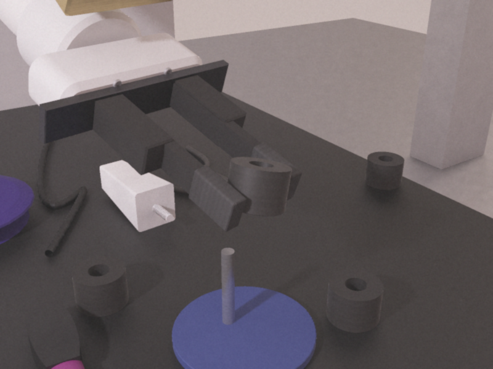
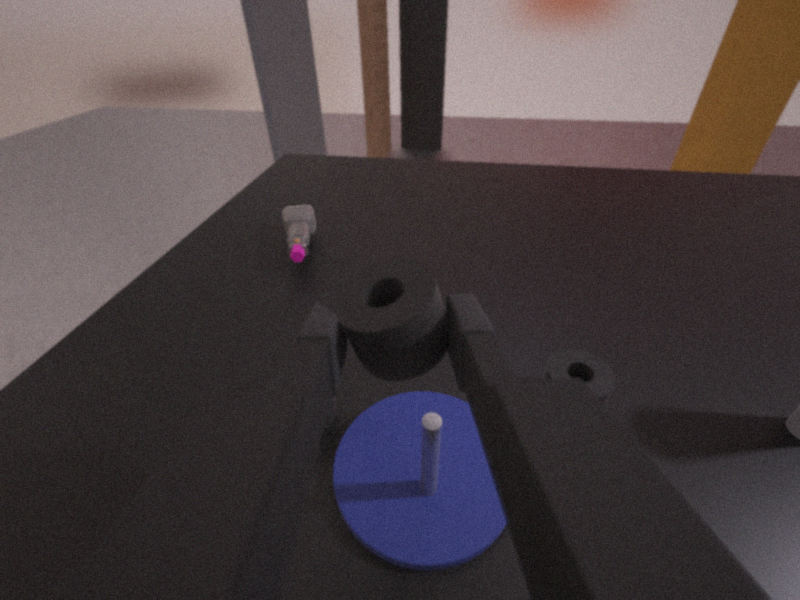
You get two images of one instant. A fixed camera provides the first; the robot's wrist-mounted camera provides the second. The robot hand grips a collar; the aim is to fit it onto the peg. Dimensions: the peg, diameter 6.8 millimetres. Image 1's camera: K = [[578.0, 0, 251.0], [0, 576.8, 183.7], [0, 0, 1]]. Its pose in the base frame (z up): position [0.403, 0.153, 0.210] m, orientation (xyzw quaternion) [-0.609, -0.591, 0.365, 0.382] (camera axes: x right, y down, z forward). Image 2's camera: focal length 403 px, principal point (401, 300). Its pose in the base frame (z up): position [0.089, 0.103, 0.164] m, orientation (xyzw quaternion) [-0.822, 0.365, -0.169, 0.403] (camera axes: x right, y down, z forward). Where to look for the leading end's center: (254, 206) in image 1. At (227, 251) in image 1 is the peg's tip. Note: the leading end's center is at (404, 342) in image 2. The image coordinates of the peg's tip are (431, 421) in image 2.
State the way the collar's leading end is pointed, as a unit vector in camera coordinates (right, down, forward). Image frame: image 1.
[-0.15, 0.96, 0.23]
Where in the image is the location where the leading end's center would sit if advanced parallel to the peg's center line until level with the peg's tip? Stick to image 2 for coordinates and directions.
(405, 396)
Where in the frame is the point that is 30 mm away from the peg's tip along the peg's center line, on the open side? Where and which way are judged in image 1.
(227, 199)
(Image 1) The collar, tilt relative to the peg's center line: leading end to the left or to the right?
left
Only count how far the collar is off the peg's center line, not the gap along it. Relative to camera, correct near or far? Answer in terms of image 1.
Far
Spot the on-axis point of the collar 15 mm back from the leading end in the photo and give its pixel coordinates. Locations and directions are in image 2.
(390, 308)
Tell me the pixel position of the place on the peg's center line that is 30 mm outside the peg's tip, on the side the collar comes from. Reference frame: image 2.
(435, 358)
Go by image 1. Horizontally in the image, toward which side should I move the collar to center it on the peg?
The left.
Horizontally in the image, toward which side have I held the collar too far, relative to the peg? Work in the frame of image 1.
The right.
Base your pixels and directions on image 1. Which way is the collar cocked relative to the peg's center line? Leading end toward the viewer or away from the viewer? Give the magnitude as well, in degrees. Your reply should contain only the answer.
toward, 13°
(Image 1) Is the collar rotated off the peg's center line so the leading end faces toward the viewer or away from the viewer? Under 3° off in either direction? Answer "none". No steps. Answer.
toward
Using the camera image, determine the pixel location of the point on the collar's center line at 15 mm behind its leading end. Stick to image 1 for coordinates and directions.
(259, 177)
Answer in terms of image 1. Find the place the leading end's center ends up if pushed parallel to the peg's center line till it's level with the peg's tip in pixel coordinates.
(254, 252)
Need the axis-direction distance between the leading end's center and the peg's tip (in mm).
26.5 mm
